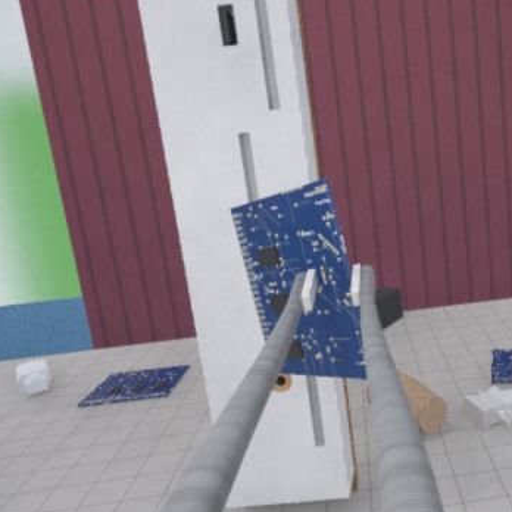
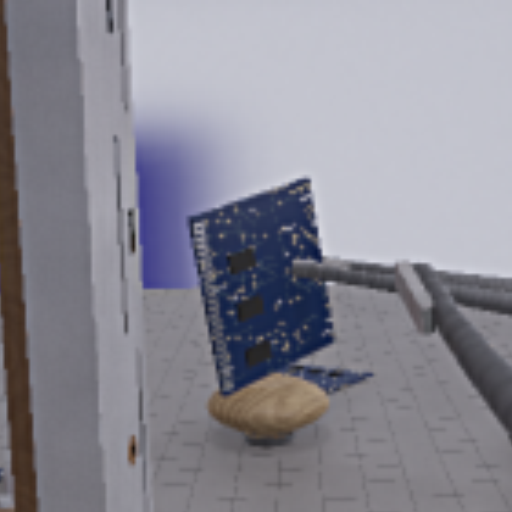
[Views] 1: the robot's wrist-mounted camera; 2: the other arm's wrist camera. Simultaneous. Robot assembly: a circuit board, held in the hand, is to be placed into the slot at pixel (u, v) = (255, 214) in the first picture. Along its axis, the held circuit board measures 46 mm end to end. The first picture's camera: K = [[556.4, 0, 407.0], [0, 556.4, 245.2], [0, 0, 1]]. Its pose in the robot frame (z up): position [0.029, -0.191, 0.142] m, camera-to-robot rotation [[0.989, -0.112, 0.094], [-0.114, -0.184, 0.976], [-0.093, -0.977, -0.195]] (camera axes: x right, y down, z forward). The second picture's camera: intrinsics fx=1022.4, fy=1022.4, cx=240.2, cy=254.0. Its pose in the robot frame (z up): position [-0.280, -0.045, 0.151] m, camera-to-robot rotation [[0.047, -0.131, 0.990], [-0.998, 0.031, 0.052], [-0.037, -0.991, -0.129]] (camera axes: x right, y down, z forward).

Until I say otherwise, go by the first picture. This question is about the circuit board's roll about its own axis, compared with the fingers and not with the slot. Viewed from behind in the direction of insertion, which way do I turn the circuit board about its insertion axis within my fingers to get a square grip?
Clockwise
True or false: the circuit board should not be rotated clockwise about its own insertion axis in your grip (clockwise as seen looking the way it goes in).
False
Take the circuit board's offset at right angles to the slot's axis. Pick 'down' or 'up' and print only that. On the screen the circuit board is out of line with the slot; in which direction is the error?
down
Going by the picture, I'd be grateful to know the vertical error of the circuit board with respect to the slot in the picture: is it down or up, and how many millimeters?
Down, 20.9 mm
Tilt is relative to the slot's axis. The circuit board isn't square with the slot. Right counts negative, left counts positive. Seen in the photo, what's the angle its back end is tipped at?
-46°
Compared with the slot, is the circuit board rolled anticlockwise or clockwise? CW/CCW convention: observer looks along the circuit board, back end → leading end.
anticlockwise
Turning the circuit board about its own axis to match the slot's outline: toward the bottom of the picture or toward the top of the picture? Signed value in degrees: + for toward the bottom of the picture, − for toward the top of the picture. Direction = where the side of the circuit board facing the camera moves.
-5
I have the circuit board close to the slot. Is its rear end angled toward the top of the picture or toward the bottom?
Top
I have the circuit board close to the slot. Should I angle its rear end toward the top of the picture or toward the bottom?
Bottom
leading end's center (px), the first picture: (253, 291)
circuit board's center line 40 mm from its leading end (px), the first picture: (336, 281)
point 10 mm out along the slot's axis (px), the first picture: (247, 218)
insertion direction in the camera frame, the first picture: [0.00, -0.19, 0.98]
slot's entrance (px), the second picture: (121, 236)
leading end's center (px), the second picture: (205, 309)
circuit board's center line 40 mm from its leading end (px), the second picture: (307, 266)
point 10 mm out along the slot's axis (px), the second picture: (156, 235)
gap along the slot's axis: 22.4 mm
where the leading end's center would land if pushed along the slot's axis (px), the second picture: (127, 310)
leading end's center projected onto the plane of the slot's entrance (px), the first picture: (270, 273)
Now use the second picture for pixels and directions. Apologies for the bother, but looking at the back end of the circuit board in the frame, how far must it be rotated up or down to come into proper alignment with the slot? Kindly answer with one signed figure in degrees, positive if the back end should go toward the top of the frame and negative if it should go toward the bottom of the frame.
-17°
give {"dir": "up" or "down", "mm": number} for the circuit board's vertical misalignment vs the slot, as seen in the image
{"dir": "down", "mm": 20.6}
